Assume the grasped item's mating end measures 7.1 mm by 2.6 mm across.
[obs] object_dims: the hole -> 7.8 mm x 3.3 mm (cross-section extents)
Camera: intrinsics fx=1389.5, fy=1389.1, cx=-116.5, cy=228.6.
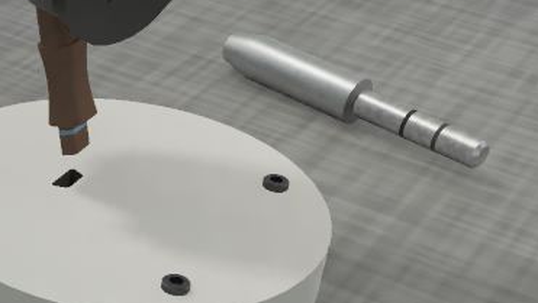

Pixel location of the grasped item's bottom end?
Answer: (77, 148)
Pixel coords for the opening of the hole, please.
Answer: (68, 179)
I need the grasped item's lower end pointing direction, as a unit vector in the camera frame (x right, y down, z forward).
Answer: [0.18, 0.90, 0.39]
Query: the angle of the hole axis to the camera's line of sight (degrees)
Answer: 60°
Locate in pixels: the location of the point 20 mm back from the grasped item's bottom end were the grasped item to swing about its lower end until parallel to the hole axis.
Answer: (89, 50)
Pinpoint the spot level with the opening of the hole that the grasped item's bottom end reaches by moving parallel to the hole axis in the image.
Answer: (73, 176)
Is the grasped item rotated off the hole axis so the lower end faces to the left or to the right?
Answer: Right
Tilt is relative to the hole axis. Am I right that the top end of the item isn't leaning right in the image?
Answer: Yes
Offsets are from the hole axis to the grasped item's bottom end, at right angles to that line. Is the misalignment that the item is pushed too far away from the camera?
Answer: Yes
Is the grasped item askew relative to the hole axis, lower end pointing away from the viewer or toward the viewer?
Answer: Toward
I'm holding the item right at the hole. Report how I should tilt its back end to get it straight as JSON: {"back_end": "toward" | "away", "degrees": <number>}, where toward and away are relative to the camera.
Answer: {"back_end": "toward", "degrees": 7}
